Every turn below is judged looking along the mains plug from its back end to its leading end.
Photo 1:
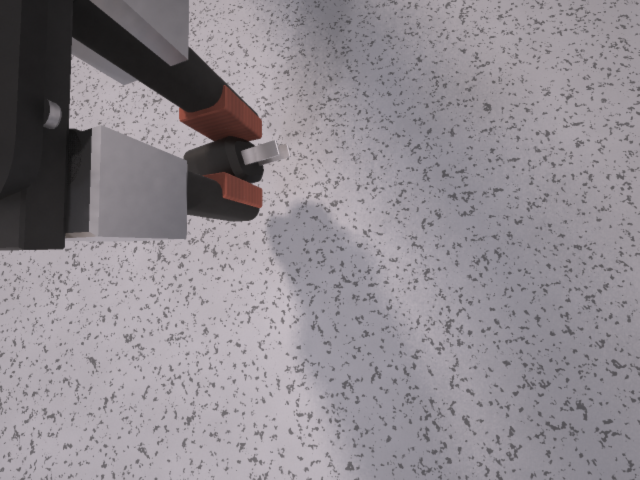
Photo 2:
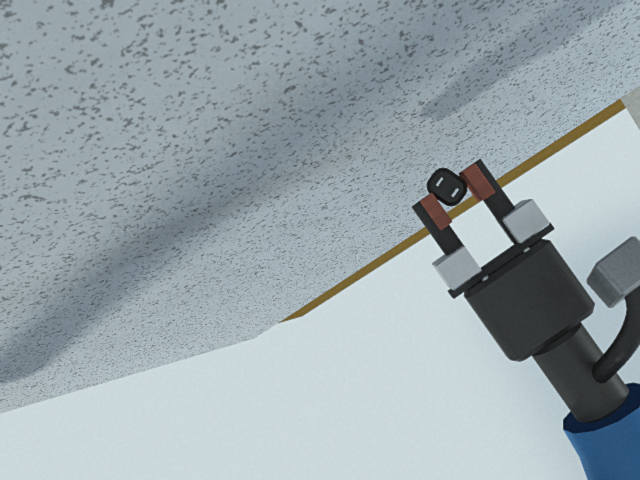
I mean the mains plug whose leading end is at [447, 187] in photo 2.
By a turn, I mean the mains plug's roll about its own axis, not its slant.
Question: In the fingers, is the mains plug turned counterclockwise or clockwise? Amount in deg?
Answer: 19.5 degrees clockwise
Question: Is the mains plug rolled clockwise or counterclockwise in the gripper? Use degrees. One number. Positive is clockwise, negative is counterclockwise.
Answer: 19.5
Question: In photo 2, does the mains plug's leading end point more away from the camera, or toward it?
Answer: Toward
